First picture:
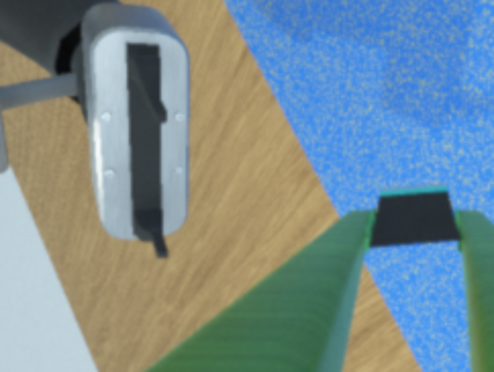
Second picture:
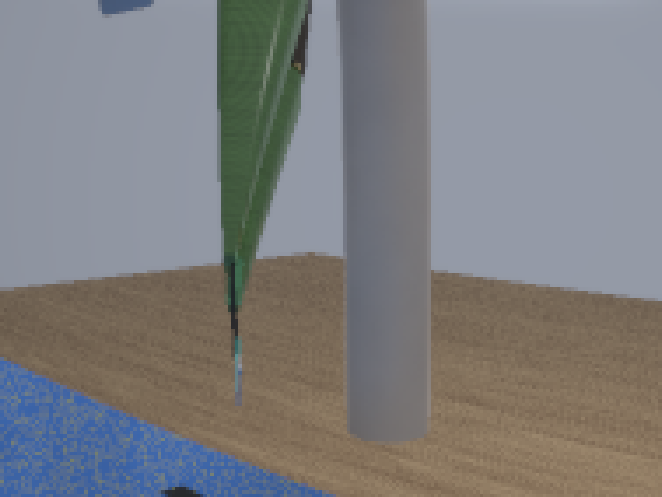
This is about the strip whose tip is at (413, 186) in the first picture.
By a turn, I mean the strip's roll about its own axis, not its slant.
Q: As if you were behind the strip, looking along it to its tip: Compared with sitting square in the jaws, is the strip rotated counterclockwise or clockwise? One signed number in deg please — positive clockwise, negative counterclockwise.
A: -4

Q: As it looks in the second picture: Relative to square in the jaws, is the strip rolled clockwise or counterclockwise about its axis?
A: Clockwise

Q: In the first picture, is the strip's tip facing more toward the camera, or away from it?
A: Away
